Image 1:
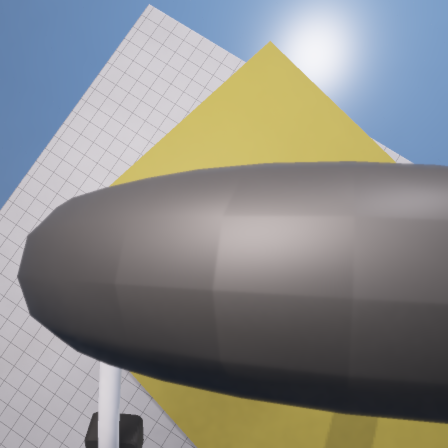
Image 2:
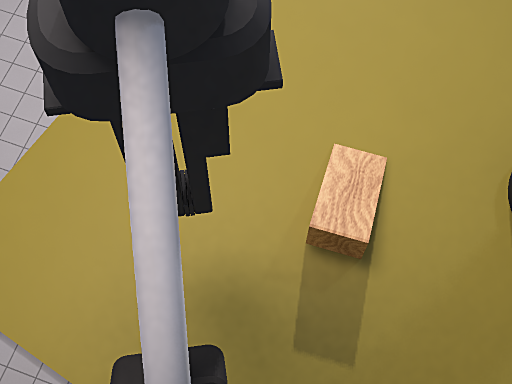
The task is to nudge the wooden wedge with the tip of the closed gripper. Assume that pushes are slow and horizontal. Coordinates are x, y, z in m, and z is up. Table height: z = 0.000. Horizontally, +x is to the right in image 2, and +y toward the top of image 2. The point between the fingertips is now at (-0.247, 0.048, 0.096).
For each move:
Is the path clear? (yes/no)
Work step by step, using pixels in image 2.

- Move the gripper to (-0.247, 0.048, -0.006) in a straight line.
Path of the gripper's tip: (188, 198) to (200, 257)
Height above the table: 0.096 m to -0.006 m
After 0.096 m, a finger hits the table at (200, 268).
Answer: no
